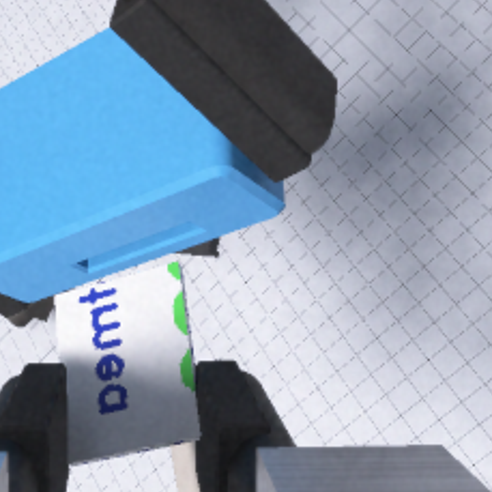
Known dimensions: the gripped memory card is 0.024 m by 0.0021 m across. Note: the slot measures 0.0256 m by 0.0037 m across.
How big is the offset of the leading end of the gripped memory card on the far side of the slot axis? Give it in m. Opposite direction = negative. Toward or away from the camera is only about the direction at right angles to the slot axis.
0.0061
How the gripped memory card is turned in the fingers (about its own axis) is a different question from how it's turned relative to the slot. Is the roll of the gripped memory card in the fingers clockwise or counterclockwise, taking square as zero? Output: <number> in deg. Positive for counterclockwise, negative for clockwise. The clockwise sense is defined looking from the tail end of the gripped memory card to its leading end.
22
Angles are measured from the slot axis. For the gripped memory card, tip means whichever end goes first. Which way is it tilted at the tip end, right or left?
left
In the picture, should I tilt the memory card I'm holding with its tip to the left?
No
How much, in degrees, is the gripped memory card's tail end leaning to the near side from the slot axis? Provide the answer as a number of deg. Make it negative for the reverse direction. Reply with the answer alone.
4
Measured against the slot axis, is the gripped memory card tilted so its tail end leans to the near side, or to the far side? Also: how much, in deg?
4° to the near side
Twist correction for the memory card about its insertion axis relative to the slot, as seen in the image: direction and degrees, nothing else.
counterclockwise 17°
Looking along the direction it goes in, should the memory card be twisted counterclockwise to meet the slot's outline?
Yes.
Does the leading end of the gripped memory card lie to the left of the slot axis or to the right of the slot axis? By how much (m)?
0.0033 m left
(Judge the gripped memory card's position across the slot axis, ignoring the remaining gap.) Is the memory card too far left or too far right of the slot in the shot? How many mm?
Left, 3.3 mm
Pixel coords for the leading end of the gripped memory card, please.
(117, 280)
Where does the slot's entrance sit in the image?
(135, 249)
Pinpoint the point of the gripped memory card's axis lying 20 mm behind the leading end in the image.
(127, 384)
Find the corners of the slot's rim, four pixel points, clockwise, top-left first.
(74, 265), (188, 223), (201, 231), (88, 271)
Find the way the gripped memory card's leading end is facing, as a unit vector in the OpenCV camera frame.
[-0.10, -0.91, 0.41]
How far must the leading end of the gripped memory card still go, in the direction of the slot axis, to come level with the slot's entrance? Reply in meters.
0.0032 m
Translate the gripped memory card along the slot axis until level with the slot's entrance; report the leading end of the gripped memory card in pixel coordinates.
(117, 263)
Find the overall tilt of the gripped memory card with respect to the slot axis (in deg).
6
